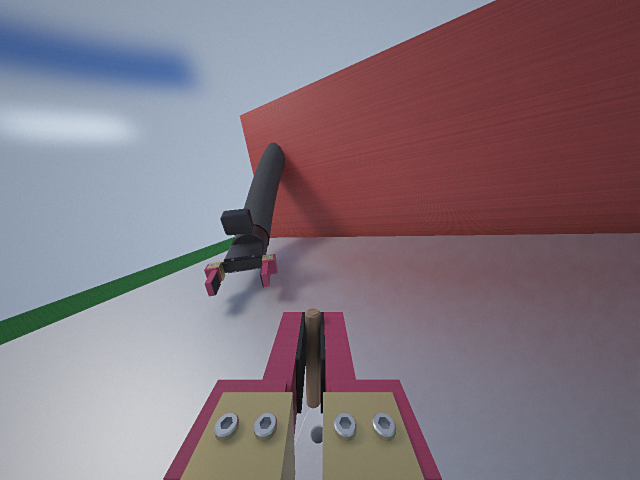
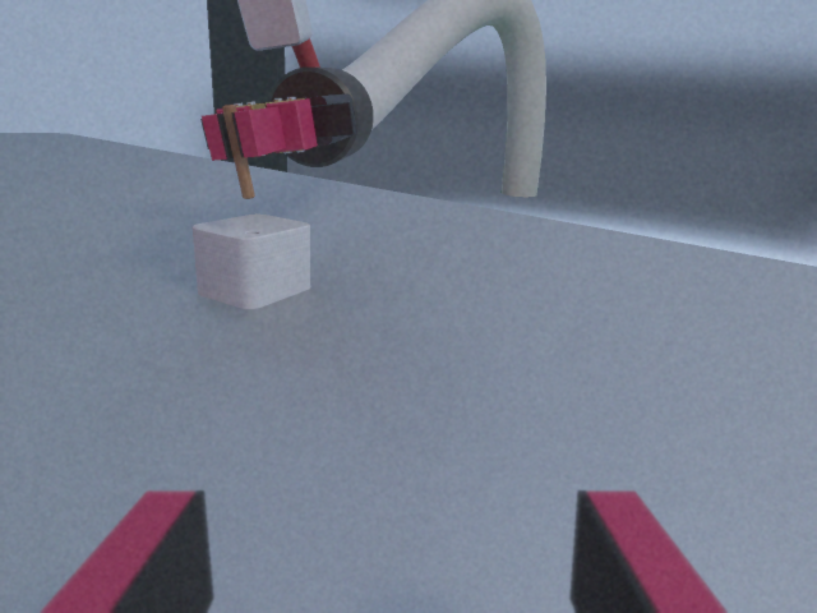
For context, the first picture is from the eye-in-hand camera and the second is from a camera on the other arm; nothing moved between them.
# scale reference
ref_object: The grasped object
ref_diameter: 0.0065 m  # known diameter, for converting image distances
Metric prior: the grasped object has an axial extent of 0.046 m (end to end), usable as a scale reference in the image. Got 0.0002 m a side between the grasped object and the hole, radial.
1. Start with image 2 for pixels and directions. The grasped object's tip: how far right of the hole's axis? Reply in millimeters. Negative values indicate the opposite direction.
-1.0

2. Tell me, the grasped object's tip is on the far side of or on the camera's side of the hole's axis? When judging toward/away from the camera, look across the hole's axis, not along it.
camera's side

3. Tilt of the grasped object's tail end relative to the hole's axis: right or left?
left

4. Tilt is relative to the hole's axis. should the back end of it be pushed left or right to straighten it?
right
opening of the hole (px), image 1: [318, 433]
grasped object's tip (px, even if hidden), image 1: [313, 402]
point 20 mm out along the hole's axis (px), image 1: [311, 402]
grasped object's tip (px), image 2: [249, 198]
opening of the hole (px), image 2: [252, 232]
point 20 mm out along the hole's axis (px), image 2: [251, 194]
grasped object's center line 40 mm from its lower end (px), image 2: [231, 118]
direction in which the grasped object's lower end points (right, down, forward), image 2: [0.11, 0.92, 0.38]
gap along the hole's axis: 18.3 mm
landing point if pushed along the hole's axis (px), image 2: [250, 232]
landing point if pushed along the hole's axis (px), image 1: [319, 431]
